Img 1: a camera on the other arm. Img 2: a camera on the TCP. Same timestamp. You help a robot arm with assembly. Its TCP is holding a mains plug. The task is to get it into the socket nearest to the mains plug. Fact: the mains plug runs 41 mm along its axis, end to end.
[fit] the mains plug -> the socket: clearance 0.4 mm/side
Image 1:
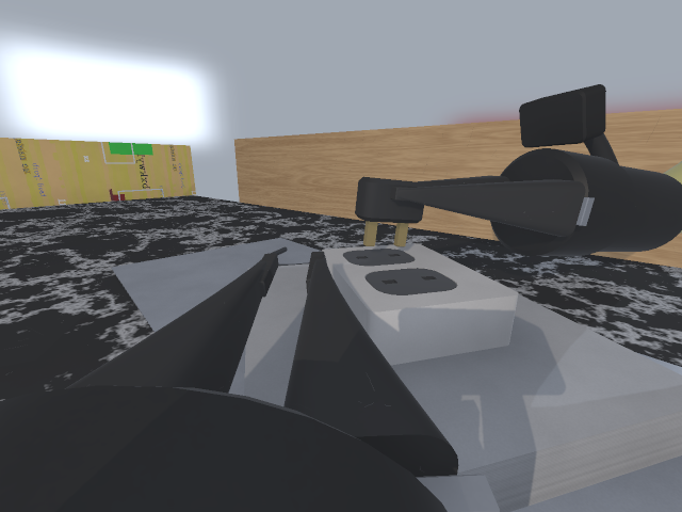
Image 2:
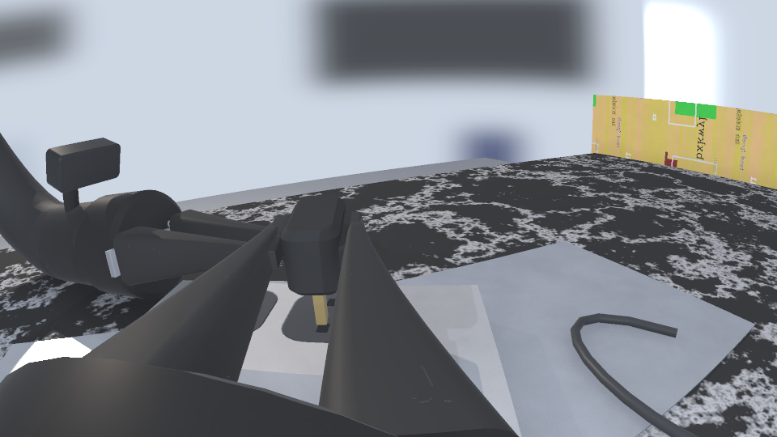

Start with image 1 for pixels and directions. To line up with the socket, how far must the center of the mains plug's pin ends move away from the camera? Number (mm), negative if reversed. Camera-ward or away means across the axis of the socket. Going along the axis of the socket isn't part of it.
-1.6
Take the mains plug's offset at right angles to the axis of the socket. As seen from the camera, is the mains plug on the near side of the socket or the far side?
far
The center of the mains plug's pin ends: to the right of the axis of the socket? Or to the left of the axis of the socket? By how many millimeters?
3.6 mm right
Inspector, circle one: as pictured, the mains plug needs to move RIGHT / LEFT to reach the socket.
Left
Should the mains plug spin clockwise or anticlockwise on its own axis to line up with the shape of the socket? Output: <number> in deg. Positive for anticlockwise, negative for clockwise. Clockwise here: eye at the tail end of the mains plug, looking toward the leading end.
-5
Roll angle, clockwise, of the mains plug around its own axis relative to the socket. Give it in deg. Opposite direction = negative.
-5
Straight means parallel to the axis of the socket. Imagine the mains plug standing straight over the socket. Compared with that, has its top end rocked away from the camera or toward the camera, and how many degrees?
Away from the camera, 2 degrees.
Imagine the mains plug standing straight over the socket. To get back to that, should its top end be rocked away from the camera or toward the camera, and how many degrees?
Toward the camera, 2 degrees.
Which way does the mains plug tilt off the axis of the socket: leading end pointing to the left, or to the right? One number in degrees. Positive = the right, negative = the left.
-5
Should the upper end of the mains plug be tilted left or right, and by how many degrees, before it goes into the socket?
Left, 5 degrees
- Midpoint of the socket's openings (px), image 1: (378, 256)
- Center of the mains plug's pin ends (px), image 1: (384, 245)
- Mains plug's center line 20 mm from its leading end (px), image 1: (388, 214)
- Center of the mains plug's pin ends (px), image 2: (325, 305)
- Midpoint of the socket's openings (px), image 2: (328, 314)
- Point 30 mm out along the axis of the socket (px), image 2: (322, 248)
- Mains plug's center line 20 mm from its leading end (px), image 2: (320, 262)
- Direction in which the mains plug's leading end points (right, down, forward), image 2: [0.04, 0.93, 0.38]
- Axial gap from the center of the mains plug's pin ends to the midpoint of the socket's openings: 6.6 mm
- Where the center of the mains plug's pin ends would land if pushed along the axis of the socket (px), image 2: (326, 319)
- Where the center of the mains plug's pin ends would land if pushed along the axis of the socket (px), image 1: (383, 255)
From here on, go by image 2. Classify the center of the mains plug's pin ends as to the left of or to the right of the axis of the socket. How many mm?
0.8 mm left
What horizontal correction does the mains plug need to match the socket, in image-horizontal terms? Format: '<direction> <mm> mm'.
right 0.8 mm
